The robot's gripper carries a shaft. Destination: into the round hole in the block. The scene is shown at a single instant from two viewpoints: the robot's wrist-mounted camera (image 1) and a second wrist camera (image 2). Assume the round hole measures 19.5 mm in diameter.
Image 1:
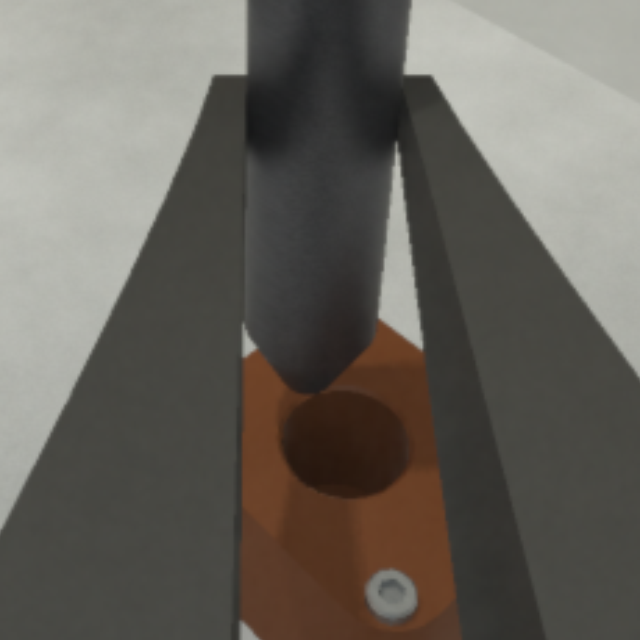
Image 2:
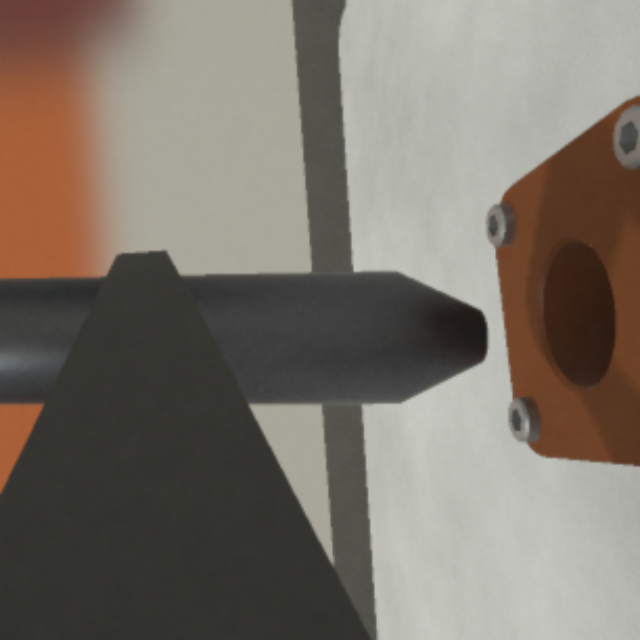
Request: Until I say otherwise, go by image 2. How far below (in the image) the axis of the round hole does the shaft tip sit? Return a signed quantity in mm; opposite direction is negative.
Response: 2.4
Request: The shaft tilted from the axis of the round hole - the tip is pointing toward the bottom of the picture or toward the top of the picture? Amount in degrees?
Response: Down, 2.1°
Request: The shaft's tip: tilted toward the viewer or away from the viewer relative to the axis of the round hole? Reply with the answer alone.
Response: Toward
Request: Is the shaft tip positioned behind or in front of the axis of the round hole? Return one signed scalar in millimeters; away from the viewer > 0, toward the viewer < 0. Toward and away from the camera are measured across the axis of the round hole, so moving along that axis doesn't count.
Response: 6.9
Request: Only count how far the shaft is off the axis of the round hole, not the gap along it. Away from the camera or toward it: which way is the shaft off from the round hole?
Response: away
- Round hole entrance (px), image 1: (345, 439)
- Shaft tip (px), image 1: (307, 374)
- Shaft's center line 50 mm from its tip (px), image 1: (323, 92)
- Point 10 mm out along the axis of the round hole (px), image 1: (349, 396)
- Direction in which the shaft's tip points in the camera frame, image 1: [-0.01, 0.84, 0.54]
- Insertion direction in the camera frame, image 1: [0.00, 0.82, 0.57]
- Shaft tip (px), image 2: (478, 336)
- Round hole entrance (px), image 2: (572, 314)
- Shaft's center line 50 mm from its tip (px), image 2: (132, 340)
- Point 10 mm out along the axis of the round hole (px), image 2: (495, 318)
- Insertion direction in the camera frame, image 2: [1.00, -0.05, -0.07]
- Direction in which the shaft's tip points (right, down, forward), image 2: [0.99, -0.02, -0.10]
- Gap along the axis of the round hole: 9.8 mm
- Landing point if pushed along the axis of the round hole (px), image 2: (549, 332)
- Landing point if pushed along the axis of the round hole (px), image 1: (305, 416)
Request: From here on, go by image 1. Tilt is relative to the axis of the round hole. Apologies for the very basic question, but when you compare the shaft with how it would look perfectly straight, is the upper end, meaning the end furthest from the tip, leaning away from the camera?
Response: Yes
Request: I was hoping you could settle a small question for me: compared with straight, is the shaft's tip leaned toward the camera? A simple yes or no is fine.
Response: Yes
